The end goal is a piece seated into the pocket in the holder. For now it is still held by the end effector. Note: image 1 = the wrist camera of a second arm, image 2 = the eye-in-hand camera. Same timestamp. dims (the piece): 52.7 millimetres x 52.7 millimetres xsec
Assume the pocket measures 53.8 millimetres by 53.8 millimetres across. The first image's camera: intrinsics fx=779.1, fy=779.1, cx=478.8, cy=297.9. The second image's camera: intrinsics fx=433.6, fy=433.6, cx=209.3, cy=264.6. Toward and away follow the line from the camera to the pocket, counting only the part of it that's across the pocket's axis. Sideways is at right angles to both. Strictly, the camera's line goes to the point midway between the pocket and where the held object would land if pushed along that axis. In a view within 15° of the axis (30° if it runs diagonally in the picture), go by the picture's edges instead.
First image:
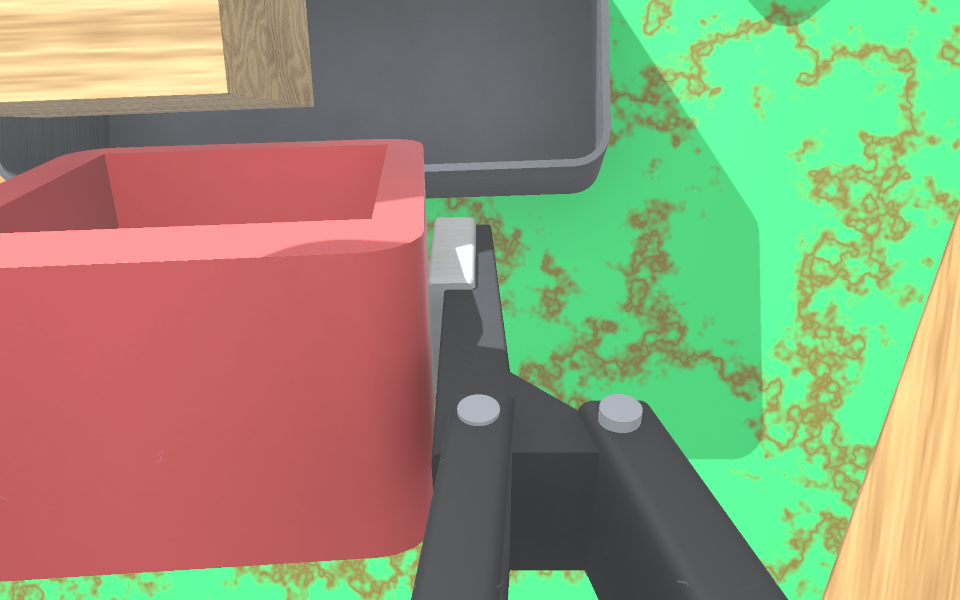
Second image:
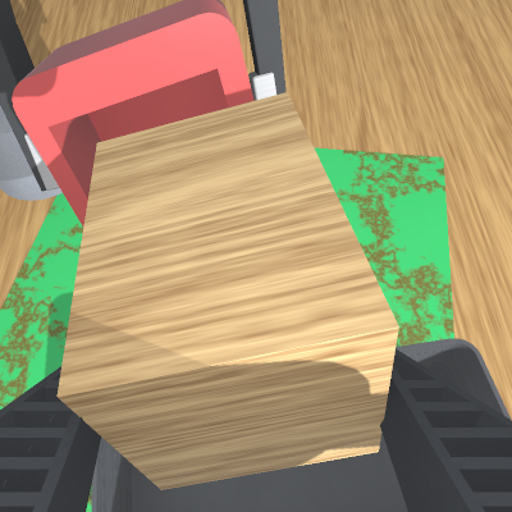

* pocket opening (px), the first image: (212,180)
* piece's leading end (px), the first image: (115,108)
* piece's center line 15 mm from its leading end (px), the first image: (102,9)
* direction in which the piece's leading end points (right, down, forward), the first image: [0.04, 0.98, 0.21]
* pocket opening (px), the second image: (163,178)
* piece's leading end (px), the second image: (212,193)
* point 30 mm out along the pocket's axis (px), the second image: (158,227)
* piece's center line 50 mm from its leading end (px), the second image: (232,325)
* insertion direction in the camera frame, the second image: [-0.04, -0.61, 0.79]
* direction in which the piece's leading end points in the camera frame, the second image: [-0.09, -0.73, 0.68]
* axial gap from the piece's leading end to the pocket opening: 11.1 mm
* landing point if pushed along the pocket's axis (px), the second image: (210,177)
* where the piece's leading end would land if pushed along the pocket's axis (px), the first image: (128,176)
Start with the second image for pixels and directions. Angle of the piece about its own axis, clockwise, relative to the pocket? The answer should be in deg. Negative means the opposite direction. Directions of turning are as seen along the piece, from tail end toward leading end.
4
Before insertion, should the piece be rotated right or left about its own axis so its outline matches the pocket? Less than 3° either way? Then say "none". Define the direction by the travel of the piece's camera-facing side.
left
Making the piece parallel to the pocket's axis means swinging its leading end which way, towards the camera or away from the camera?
away
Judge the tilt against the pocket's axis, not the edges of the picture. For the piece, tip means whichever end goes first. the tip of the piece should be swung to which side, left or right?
right
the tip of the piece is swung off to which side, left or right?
left
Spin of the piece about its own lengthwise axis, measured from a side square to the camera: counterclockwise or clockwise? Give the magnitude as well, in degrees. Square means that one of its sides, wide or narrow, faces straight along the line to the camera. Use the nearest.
counterclockwise, 6°
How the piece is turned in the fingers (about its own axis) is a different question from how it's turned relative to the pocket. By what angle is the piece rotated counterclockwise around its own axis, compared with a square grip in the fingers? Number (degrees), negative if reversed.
13
